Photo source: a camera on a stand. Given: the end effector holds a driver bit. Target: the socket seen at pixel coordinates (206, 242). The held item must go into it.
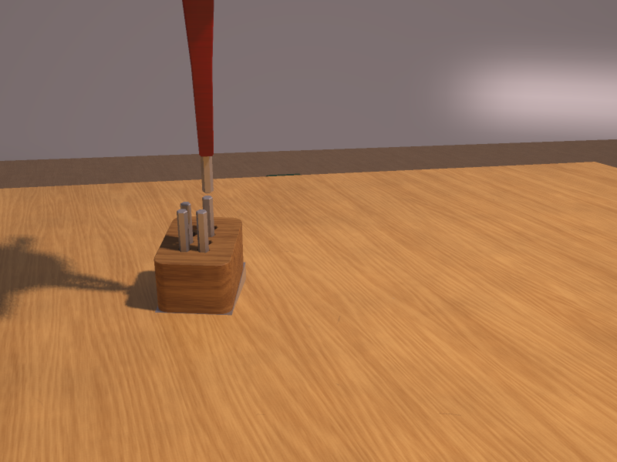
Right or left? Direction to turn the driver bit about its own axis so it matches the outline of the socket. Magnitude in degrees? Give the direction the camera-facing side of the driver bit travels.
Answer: Hard to tell from this view: probably between 22° left and 19° right. A closer look or another angle would help.
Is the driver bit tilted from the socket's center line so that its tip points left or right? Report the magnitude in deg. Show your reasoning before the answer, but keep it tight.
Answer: Tip at (208, 191)
20 mm back along its center line: (206, 158)
If it were straight, that would be at (206, 158)
The difference has a component of 0.0 px right
At about 1.8 px/mm, that's 0.0 / 1.8 = 0.0 mm
Its rear end leans asin(0.0 / 20) = 0° that way
Answer: 0°
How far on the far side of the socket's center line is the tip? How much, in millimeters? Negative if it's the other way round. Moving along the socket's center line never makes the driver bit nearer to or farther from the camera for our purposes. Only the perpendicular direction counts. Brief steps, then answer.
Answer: Tip at (208, 191), socket at (206, 242)
Gap along the axis ≈ 37.1 mm
Pushed straight in, it lands at (211, 248)
Its miss has a component of 7.1 px toward the camera
Scale that way ≈ 0.76 px/mm
Offset = 7.1 / 0.76 = 9.3 mm
Answer: -9.3
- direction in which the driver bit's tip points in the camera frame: [-0.01, 0.90, 0.44]
